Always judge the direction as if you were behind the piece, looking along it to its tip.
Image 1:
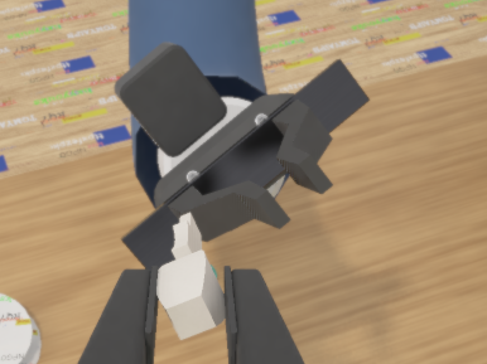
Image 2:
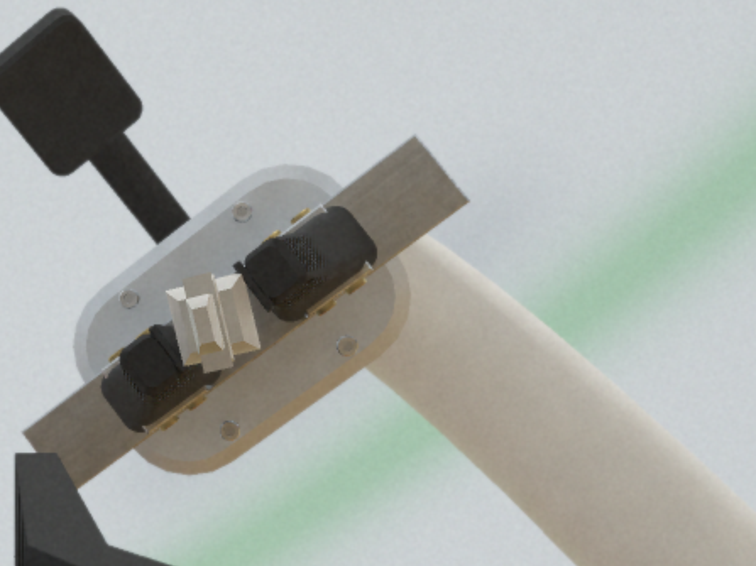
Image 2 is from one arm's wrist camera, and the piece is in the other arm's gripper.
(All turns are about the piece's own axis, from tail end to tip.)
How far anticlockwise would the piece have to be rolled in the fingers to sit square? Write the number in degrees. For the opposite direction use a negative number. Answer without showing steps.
-24

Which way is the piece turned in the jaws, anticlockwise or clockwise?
Anticlockwise
